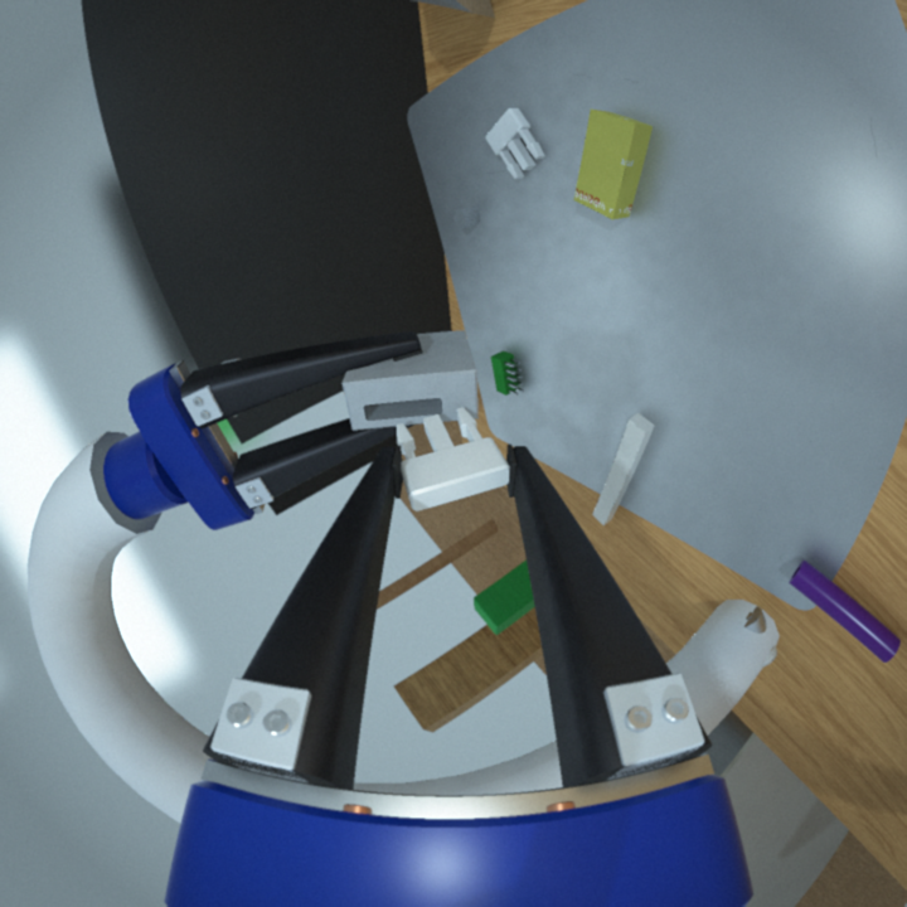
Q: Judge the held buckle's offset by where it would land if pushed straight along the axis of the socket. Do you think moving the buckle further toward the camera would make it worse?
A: No

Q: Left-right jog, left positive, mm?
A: 13 mm

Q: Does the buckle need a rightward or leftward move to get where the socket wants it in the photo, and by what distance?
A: Leftward, 13 mm

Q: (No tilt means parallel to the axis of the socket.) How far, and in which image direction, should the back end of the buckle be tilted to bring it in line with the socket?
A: 13° to the left

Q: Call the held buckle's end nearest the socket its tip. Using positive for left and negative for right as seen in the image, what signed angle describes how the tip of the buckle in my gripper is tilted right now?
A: 13°

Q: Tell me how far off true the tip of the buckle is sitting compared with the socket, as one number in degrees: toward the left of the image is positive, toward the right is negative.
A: 13°

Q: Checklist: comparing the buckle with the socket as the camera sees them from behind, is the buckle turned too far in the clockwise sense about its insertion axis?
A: No

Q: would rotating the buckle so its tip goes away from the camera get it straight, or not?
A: yes

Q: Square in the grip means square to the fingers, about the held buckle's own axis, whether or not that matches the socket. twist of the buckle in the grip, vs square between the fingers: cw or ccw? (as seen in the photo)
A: ccw
